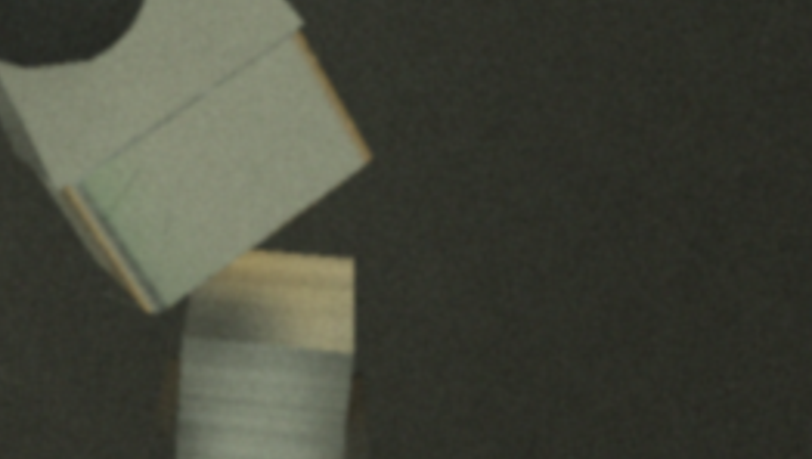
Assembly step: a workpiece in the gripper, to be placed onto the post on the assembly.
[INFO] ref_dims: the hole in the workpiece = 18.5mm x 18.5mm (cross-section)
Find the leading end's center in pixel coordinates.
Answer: [225, 210]

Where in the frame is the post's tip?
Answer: [272, 296]

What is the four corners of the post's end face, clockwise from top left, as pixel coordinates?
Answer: [199, 245], [353, 259], [353, 352], [182, 337]

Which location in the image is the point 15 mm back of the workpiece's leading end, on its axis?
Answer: [149, 88]

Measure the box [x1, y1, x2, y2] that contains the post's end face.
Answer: [182, 245, 353, 352]

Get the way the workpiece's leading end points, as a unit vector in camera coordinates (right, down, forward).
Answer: [0.49, 0.81, 0.32]

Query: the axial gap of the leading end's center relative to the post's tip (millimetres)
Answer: 9.7 mm

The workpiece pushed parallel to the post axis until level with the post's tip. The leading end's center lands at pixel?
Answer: [220, 289]

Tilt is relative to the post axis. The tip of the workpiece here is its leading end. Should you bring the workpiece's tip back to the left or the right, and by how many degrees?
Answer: The left, 34°

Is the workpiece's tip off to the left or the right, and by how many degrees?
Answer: The right, 34°

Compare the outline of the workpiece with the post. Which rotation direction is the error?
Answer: Counterclockwise

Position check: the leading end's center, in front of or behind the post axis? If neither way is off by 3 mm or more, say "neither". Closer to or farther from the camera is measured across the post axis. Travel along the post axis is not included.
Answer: neither

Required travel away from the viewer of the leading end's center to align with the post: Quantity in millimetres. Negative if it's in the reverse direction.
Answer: -0.5

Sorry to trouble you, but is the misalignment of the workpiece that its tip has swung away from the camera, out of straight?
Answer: No

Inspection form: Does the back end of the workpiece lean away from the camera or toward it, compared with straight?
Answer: The back end leans 6° away from the camera.
